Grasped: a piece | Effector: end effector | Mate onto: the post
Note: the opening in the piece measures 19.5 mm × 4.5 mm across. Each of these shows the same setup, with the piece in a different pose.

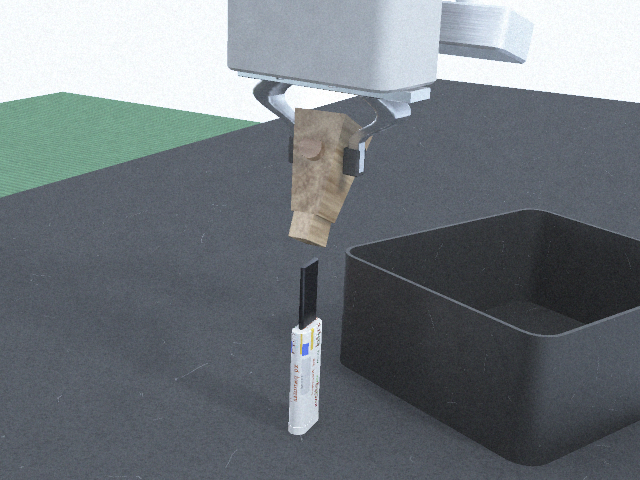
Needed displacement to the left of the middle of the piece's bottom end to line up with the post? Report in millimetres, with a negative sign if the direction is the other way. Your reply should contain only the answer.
-2
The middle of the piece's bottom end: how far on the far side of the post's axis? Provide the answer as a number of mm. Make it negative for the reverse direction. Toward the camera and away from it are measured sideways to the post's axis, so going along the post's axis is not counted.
0
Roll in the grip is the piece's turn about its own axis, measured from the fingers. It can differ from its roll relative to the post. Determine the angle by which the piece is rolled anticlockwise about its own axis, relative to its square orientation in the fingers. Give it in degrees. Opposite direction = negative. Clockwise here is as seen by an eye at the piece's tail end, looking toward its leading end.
10
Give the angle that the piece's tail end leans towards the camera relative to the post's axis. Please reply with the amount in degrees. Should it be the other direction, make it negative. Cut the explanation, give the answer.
-23
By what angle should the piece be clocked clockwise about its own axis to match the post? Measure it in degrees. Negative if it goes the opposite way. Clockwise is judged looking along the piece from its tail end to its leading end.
0

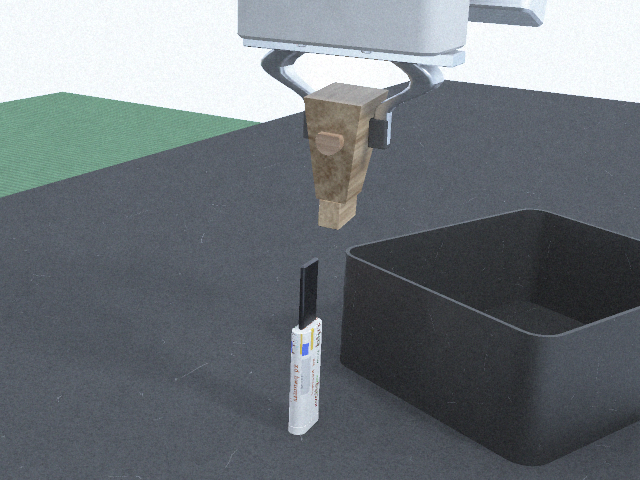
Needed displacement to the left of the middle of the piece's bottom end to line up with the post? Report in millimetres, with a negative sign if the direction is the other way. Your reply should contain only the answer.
14
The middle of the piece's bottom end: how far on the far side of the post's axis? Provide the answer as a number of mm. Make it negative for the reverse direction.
-11
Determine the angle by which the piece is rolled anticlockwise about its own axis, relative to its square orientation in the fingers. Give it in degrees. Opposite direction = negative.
4
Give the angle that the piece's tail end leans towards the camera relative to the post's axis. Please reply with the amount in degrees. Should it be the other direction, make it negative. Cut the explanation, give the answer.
3
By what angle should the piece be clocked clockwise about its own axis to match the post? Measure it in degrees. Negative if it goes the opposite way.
4

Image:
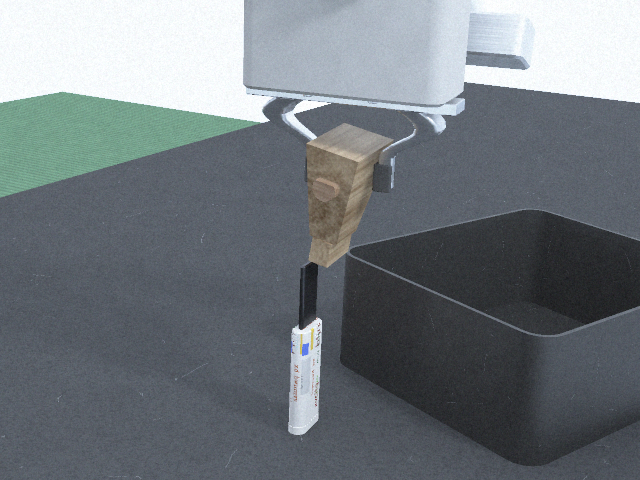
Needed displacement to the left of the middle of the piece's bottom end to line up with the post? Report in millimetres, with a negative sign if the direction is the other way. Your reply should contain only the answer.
10
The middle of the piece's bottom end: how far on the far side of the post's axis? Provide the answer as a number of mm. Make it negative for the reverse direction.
2
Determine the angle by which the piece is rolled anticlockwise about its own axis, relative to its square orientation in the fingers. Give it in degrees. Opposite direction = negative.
-7
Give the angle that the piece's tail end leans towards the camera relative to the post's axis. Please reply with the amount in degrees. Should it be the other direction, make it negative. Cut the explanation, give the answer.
9
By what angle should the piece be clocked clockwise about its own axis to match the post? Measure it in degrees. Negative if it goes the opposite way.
-1

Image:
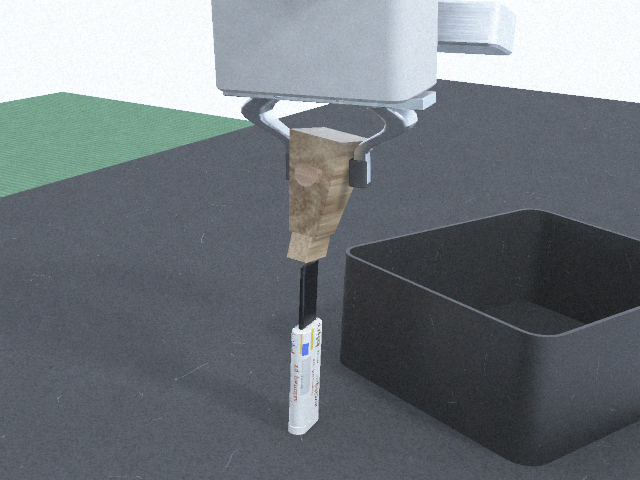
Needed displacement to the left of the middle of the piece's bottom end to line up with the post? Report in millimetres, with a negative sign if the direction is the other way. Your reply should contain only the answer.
-2
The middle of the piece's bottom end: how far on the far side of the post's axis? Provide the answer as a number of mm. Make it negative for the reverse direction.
-4
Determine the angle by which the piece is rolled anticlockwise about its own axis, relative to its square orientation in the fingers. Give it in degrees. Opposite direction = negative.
1
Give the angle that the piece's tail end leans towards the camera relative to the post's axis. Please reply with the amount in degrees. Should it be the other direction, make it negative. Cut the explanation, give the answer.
-5
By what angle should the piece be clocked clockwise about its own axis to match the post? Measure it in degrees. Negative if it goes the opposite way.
0

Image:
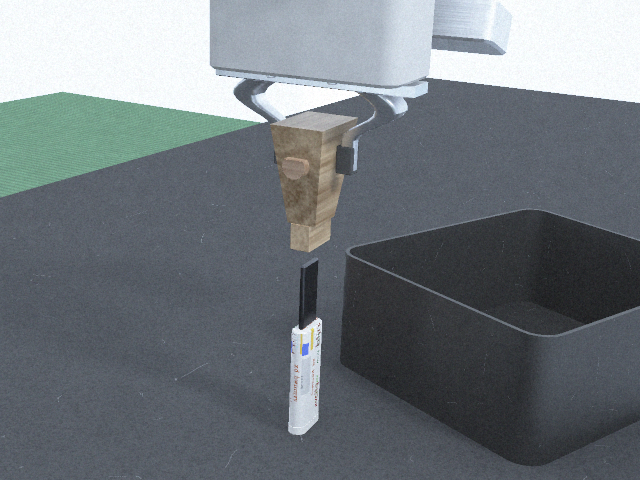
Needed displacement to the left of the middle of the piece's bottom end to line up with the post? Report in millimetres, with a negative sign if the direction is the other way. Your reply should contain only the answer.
0
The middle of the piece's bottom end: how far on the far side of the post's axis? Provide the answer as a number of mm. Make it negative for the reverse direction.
0
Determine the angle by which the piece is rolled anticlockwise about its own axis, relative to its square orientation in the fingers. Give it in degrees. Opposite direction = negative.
0
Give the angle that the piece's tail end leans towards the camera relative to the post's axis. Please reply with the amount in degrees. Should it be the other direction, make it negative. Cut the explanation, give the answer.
0
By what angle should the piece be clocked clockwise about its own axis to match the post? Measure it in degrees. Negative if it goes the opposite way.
0

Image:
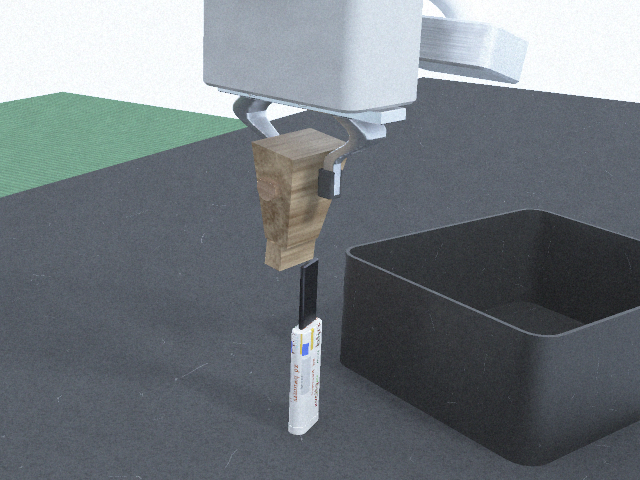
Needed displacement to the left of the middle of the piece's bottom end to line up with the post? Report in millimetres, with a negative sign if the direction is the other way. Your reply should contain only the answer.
-11
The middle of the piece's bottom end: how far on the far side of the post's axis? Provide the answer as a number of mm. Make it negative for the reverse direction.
-4
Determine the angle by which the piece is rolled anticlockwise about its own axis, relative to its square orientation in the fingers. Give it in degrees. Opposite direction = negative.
0
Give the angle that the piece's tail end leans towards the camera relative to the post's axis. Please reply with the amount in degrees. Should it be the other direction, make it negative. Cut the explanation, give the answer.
7
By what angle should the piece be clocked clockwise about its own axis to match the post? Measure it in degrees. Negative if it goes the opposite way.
-16

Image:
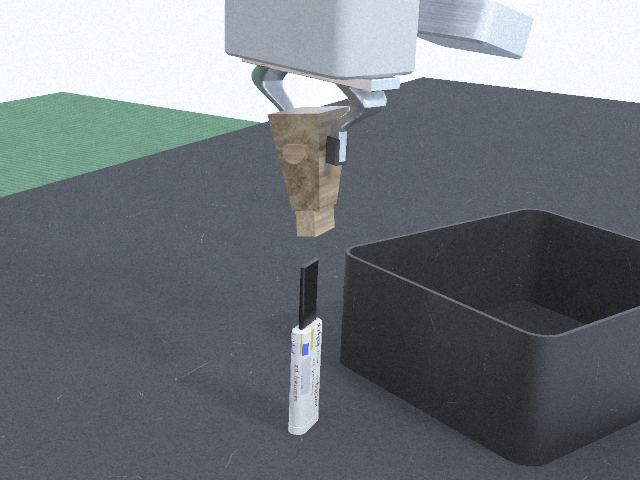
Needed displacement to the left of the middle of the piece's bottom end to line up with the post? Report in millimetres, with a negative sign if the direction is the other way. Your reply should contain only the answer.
3
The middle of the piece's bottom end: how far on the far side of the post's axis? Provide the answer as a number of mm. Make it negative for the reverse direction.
16
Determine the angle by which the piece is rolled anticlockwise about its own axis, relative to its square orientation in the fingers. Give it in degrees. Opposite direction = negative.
28
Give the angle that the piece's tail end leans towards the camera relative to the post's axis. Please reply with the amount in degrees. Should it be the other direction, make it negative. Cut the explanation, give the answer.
-6
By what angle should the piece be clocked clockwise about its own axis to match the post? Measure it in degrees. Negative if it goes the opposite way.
2

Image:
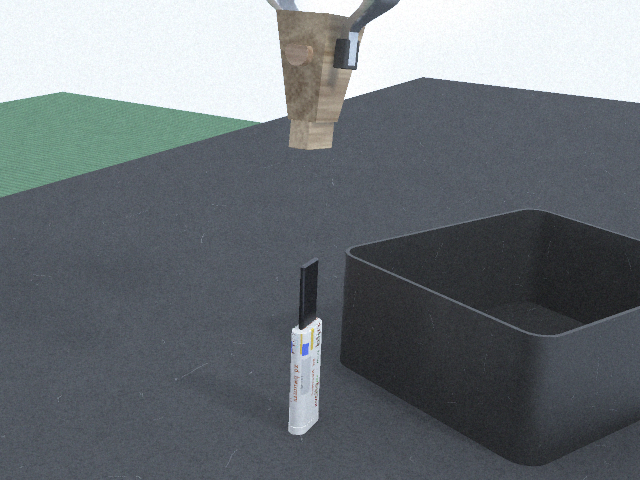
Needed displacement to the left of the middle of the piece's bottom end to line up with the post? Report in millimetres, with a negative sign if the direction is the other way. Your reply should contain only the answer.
-2
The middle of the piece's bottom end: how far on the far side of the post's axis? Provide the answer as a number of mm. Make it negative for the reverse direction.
-4
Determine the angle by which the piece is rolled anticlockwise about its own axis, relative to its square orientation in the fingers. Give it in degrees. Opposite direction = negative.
24
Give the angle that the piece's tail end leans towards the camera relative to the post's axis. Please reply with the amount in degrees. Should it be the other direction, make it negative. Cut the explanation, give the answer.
-7
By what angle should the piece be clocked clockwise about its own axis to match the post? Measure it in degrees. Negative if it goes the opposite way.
-3
